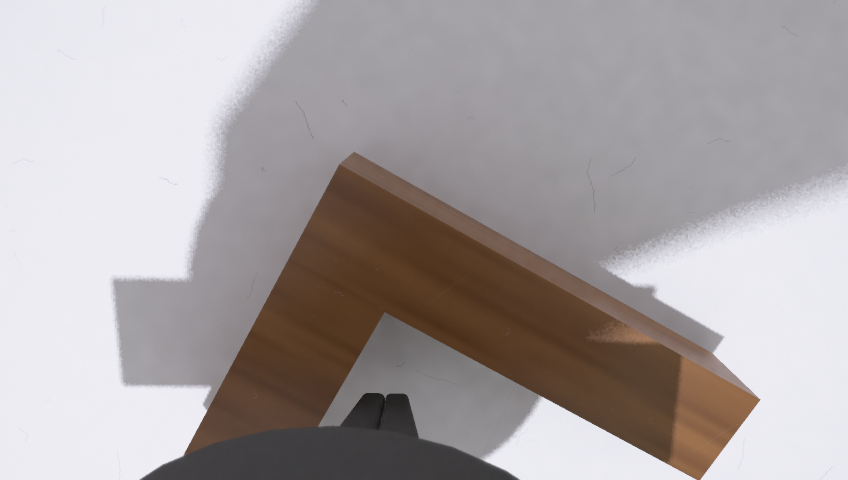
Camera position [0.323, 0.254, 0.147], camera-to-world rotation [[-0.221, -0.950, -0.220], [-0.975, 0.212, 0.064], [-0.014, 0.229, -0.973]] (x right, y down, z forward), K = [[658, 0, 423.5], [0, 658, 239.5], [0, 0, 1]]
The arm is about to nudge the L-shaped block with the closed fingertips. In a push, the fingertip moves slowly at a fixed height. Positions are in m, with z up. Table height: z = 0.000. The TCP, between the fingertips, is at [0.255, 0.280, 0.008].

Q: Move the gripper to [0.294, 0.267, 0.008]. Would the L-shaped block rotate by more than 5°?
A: Yes
